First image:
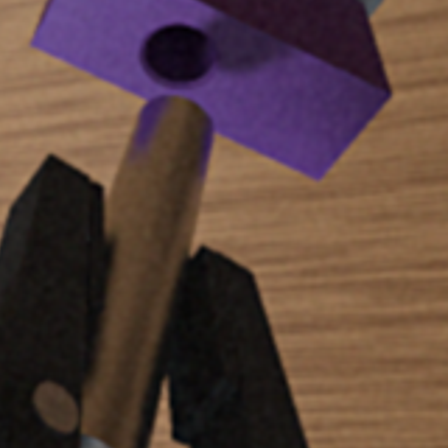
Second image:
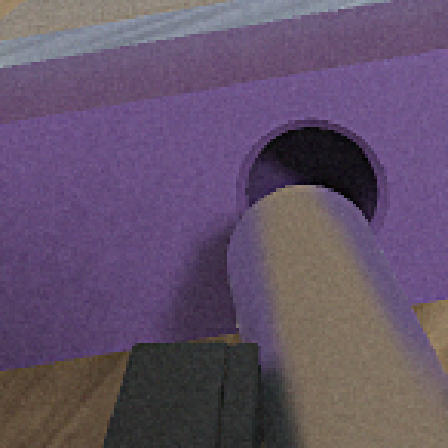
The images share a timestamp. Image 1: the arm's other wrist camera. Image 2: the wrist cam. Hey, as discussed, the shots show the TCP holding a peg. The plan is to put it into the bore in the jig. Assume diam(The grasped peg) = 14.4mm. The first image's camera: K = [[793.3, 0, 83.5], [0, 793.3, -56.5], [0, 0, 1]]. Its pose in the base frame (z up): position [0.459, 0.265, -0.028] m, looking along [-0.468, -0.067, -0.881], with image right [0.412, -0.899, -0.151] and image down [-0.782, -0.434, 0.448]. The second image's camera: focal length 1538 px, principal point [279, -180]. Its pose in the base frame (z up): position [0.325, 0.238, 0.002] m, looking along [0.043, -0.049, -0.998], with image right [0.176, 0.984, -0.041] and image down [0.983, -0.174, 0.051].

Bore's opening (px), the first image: [179, 57]
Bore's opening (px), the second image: [312, 195]
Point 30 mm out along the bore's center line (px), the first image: [171, 157]
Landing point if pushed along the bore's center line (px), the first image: [181, 60]
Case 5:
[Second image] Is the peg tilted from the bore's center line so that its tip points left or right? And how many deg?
8° left
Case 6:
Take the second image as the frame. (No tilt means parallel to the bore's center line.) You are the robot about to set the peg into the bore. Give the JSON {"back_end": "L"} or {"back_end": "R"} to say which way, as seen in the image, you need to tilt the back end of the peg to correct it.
{"back_end": "L"}
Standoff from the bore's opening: 20.0 mm
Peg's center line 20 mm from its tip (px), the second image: [328, 332]
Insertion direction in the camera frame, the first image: [0.15, -0.45, 0.88]
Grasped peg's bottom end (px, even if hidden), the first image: [176, 123]
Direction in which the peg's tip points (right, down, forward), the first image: [0.27, -0.36, 0.89]
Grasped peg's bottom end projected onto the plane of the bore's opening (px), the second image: [304, 192]
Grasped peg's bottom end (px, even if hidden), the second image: [299, 253]
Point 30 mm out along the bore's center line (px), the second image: [305, 293]
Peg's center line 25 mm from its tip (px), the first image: [150, 213]
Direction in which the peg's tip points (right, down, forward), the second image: [-0.10, -0.05, 0.99]
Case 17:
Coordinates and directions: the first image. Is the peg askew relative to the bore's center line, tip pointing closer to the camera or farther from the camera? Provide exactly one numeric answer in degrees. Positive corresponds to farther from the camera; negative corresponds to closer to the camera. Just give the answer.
5
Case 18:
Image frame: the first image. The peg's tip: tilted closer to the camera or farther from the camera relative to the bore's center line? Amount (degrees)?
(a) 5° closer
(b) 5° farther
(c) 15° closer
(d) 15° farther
b
